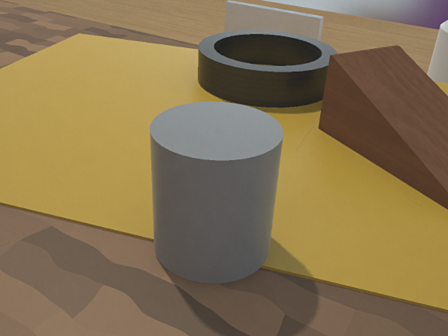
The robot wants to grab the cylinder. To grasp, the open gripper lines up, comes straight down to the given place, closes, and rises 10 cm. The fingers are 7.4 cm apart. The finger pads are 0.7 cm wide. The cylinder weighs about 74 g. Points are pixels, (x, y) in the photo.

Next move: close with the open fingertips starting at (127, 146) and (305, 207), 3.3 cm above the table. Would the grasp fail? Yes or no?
No
